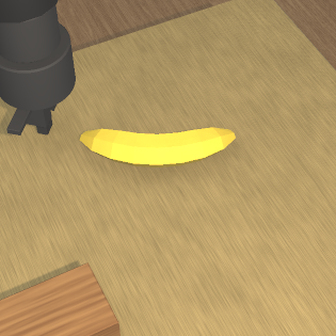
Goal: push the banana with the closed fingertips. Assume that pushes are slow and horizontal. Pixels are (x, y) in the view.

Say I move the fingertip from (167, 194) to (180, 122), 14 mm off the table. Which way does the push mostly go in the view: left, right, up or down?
up

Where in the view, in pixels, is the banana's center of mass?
(157, 146)

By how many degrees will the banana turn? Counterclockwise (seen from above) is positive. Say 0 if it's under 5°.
45
